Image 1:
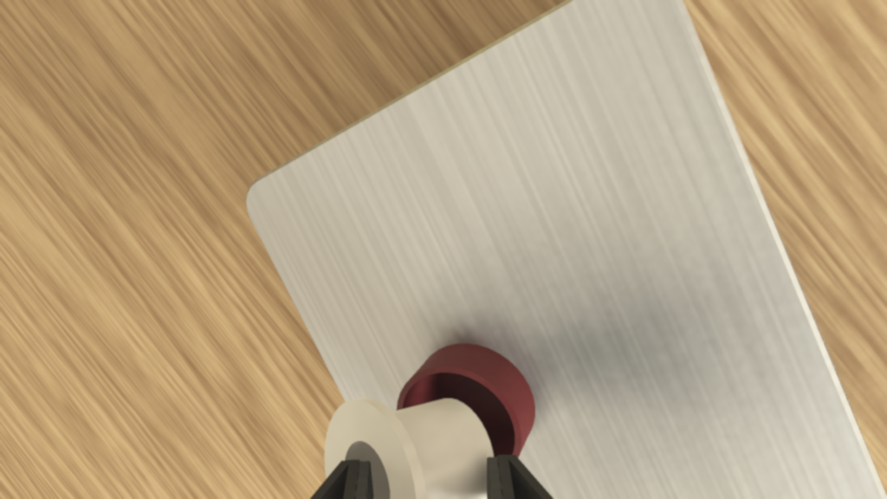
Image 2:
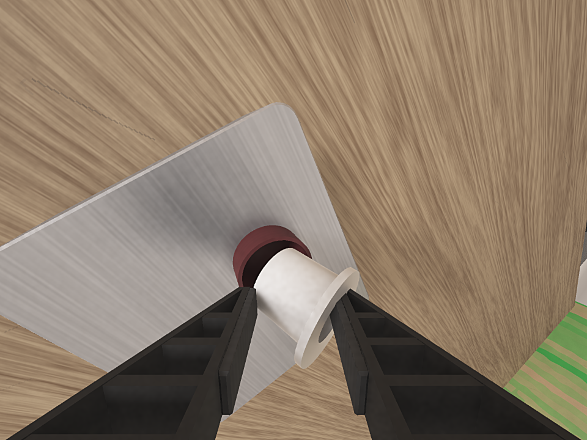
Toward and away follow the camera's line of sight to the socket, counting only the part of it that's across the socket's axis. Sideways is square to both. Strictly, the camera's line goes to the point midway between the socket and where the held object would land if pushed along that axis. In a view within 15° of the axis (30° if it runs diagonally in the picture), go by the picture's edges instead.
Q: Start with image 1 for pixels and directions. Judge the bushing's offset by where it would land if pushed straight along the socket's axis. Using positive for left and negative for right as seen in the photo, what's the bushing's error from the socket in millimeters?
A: -3 mm
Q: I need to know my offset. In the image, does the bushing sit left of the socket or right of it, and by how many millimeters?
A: Right of it, 3 mm
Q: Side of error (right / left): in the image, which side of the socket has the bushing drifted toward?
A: Right
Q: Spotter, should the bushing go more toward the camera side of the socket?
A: Yes
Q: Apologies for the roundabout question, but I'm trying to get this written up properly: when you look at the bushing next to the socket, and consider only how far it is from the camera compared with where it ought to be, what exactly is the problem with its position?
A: It's too far from the camera
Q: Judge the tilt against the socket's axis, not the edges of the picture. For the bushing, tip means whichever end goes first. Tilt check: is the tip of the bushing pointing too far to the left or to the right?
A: right
